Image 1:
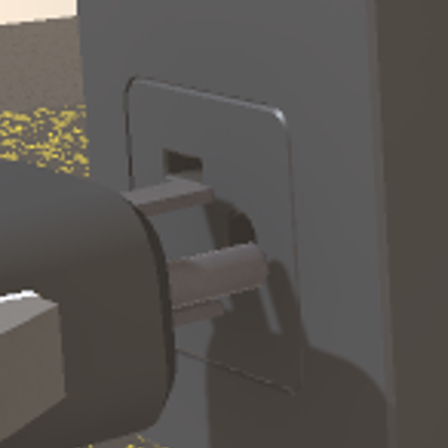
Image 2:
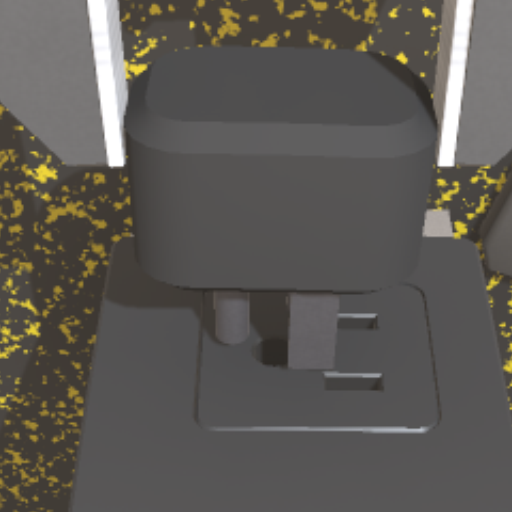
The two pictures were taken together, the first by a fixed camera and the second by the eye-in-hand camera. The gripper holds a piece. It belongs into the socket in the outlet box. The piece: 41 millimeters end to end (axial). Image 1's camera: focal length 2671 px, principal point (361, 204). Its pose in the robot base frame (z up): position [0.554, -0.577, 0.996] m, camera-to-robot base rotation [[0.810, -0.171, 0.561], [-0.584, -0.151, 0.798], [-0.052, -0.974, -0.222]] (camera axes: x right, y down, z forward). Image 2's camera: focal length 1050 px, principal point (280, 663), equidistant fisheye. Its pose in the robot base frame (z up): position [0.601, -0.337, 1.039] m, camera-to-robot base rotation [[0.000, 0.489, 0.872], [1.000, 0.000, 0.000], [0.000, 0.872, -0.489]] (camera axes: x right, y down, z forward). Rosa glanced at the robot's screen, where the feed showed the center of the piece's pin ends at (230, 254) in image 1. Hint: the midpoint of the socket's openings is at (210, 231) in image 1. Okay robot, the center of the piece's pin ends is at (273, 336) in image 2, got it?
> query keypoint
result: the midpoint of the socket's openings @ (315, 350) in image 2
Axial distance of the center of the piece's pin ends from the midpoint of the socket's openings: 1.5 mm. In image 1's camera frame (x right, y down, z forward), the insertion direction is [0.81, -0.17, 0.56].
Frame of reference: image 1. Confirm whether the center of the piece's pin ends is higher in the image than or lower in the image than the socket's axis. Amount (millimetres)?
2.9 mm lower

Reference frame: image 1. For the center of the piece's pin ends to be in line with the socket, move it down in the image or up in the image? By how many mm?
2.9 mm up

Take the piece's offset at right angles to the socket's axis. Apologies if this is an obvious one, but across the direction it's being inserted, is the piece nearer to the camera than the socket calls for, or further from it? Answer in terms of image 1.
nearer

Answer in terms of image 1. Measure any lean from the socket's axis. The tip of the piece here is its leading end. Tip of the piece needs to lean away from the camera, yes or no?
Yes

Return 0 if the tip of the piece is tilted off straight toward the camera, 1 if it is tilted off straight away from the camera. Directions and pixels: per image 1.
0

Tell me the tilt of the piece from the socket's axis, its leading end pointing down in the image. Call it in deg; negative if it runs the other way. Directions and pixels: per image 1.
-1
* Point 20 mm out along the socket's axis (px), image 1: (52, 264)
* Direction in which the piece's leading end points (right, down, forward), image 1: [0.83, -0.19, 0.53]
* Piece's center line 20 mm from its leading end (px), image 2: (277, 223)
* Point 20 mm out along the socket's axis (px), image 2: (319, 240)
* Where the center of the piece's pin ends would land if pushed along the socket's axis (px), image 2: (273, 343)
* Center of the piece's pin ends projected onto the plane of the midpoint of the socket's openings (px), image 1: (241, 251)
